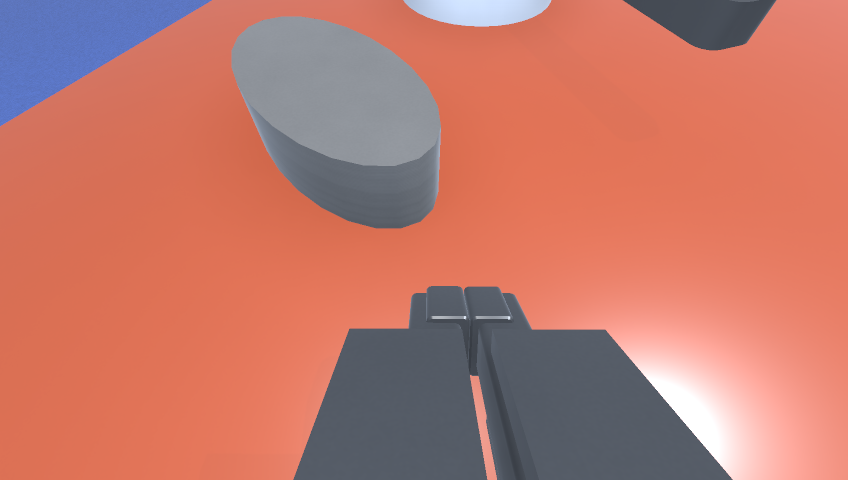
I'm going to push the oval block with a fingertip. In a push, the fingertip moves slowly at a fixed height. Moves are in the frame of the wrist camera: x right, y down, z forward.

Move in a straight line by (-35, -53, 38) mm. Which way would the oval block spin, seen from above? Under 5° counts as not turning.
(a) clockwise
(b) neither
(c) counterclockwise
b
